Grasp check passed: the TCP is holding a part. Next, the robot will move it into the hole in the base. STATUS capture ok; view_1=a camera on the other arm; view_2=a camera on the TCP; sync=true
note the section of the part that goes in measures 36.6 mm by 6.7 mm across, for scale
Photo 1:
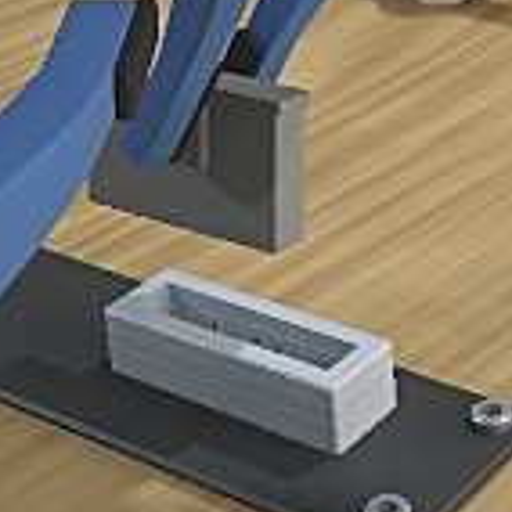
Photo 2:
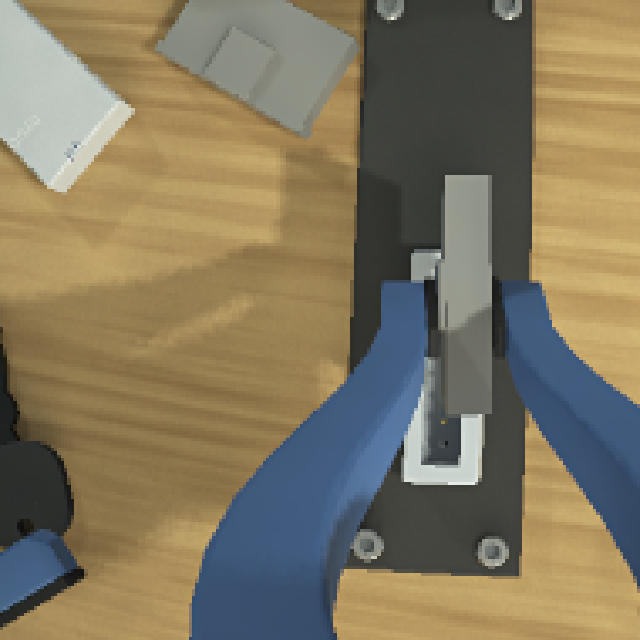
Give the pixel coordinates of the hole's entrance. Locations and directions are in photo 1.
(243, 323)
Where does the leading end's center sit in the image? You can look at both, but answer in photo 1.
(193, 221)
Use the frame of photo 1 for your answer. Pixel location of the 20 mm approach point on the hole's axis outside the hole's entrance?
(230, 198)
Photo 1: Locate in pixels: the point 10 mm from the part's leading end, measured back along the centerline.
(193, 157)
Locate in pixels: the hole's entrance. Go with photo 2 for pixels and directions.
(444, 367)
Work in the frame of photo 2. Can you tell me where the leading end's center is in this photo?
(460, 302)
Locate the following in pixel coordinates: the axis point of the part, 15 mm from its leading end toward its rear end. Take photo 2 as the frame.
(465, 297)
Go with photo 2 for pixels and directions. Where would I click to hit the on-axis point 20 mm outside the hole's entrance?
(433, 366)
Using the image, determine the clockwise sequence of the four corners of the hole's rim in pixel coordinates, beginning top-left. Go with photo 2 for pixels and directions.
(428, 268), (467, 269), (460, 466), (421, 465)
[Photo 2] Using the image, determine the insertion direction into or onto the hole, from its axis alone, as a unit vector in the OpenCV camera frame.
[0.13, 0.21, 0.97]
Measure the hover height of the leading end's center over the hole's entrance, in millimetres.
11.9
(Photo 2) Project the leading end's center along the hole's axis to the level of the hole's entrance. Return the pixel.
(465, 306)
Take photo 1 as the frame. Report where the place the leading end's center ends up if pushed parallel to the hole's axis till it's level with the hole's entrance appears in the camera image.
(201, 293)
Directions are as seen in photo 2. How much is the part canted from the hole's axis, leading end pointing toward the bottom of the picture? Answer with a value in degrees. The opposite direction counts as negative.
-1
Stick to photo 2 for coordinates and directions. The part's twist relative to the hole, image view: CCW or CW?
CCW
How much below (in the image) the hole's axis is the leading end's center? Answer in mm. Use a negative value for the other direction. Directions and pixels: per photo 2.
-11.5
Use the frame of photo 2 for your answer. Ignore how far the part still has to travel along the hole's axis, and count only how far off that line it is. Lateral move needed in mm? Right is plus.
-4.1 mm
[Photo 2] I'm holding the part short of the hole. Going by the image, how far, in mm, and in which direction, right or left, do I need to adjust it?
4.1 mm, left
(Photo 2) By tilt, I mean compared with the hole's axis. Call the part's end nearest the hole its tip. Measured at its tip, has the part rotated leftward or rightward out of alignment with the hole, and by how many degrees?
Leftward, 8°
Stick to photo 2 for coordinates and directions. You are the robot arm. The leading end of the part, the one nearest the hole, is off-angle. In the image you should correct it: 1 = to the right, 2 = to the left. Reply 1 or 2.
1
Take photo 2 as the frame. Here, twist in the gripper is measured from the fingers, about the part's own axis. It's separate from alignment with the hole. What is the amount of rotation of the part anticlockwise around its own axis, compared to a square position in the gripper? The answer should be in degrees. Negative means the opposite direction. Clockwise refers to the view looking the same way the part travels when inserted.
0
